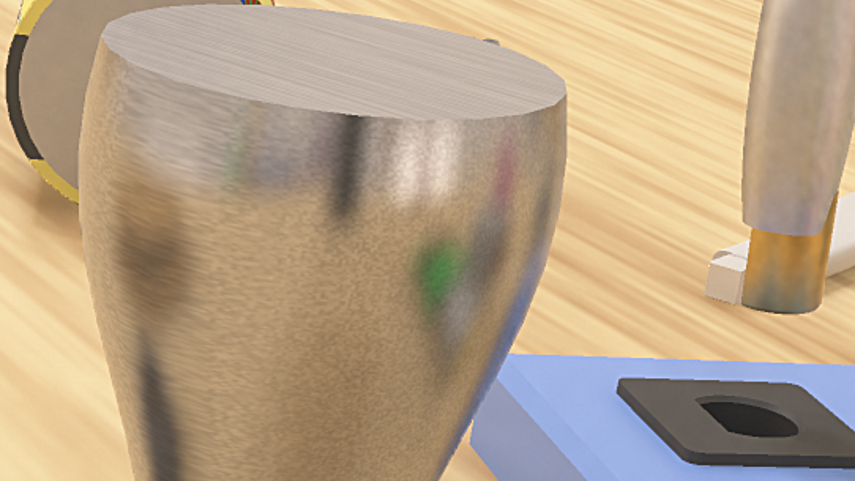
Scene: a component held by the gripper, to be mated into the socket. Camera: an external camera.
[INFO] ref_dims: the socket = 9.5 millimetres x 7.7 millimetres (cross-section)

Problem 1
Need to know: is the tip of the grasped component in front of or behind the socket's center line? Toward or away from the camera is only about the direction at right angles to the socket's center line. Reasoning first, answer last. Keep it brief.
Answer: Lower end at (773, 299), socket at (745, 416)
Gap along the axis ≈ 10.0 mm
Pushed straight in, it lands at (753, 403)
Its miss has a component of 13.8 px away from the viewer
Scale that way ≈ 3.53 px/mm
Offset = 13.8 / 3.53 = 3.9 mm
Answer: behind
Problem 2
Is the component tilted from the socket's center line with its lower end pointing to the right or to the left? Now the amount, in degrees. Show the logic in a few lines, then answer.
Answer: Lower end at (773, 299)
20 mm back along its center line: (806, 81)
If it were straight, that would be at (815, 82)
The difference has a component of 8.9 px to the left
At about 11.79 px/mm, that's 8.9 / 11.79 = 0.8 mm
Its top leans asin(0.8 / 20) = 2° that way, so its lower end points to the right
Answer: 2 degrees right
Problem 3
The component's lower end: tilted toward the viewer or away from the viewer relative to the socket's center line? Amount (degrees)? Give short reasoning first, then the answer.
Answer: If it were straight, the component would be seen about 74° from end-on
It's seen about 73° from end-on
Its top leans 74 - 73 = 1° toward the viewer, so its lower end points away from the viewer
Answer: 1 degree away
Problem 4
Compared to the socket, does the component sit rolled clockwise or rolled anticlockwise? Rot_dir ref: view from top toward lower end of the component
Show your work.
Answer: Across its lower end, its midline runs from (738, 293) to (808, 305)
Matched to the socket, that would run from (740, 299) to (805, 299)
So it's rolled about 32° clockwise
Answer: clockwise
